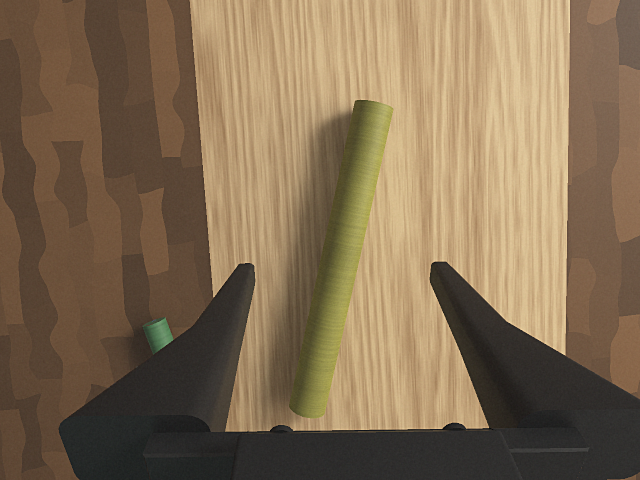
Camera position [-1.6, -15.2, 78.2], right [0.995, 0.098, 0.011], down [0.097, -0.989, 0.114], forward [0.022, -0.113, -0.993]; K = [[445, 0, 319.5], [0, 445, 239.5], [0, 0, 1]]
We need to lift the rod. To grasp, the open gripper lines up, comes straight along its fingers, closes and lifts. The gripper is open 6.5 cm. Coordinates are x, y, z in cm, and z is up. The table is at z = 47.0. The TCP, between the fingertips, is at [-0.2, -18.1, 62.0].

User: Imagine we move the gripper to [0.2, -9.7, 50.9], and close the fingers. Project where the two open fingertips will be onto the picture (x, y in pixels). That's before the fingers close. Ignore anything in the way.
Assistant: [298, 100] and [407, 99]

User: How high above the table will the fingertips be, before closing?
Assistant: 3.9 cm

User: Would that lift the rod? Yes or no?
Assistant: No

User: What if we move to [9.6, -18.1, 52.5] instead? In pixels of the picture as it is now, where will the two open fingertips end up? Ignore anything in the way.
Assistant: [443, 258] and [554, 257]

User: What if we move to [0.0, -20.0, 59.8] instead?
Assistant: [263, 307] and [416, 306]

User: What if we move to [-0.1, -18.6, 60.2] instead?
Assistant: [263, 277] and [421, 275]
